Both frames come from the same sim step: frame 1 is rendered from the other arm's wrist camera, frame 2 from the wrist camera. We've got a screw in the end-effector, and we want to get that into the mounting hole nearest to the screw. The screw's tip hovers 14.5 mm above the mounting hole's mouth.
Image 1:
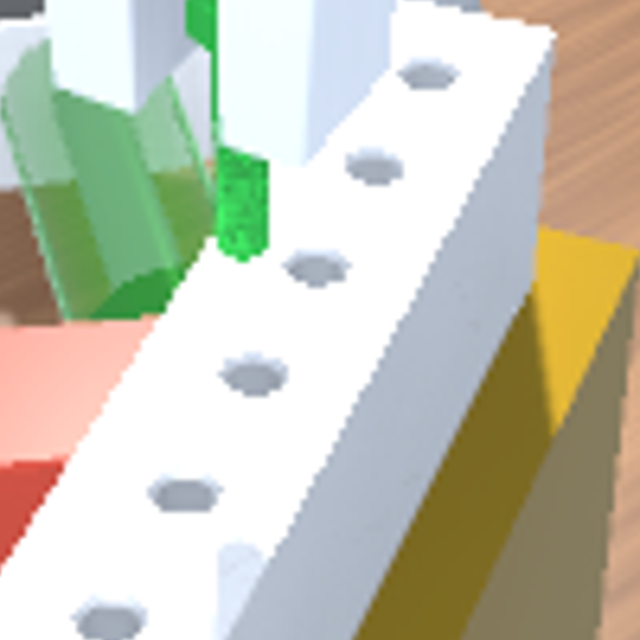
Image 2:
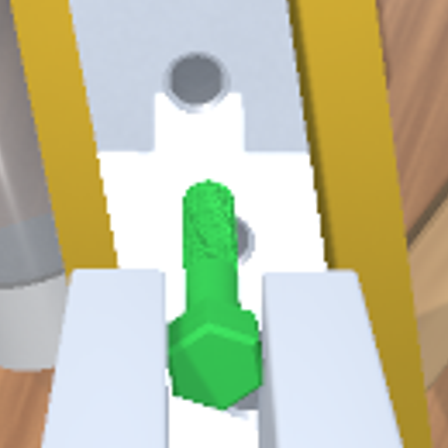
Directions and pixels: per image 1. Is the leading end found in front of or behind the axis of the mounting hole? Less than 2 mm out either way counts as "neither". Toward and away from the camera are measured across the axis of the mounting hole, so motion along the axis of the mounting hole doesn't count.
In front
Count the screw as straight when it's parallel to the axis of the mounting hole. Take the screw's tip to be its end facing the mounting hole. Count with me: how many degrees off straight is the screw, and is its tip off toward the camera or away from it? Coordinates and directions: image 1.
4 degrees, away from the camera.
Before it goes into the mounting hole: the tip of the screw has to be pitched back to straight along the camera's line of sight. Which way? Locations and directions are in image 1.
Toward the lens
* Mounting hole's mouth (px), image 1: [253, 374]
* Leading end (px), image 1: [242, 245]
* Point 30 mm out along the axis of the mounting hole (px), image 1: [263, 37]
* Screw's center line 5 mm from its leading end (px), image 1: [241, 191]
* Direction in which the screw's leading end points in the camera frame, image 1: [-0.01, 0.74, 0.67]
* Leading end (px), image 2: [208, 201]
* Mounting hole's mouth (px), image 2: [196, 83]
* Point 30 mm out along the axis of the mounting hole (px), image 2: [202, 251]
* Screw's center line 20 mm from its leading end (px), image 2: [214, 348]
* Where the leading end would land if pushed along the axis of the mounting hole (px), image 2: [204, 124]
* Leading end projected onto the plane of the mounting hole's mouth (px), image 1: [238, 403]
